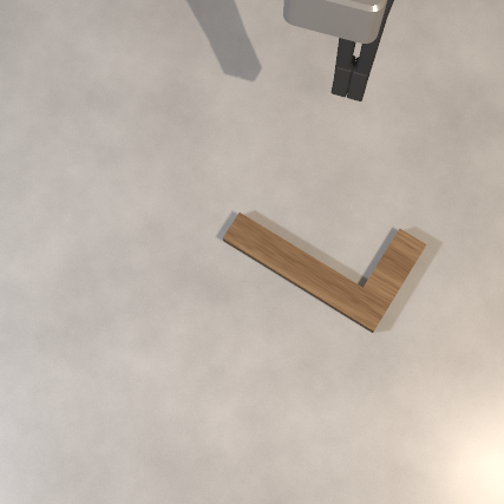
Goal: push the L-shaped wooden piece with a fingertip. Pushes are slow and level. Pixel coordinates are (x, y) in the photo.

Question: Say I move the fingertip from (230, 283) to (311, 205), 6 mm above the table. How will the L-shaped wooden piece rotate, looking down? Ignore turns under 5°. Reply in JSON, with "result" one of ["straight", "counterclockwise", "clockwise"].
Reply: {"result": "clockwise"}
